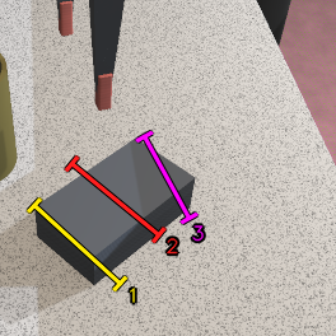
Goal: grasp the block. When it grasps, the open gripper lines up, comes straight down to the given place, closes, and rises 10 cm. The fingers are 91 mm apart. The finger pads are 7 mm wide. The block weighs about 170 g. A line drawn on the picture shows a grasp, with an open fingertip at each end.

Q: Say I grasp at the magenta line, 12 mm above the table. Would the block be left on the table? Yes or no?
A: Yes
